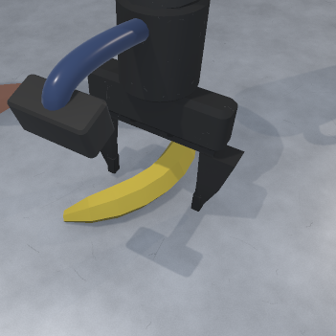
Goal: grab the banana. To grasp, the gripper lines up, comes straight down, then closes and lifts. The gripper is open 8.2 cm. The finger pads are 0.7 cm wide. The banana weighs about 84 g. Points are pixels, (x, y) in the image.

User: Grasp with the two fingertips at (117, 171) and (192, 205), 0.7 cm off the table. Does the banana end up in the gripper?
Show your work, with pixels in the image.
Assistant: Way in: clear.
The fingers overlap it by 2.1 cm from their tips.
Width at the pads: 3.4 cm
Once gripped, the pads press on it about 15° from head-on.
Weight: about 84 g
Center of mass: (149, 177), 1.1 cm horizontally from the middle of where it's gripped
The pads can hold that.
Answer: Yes.
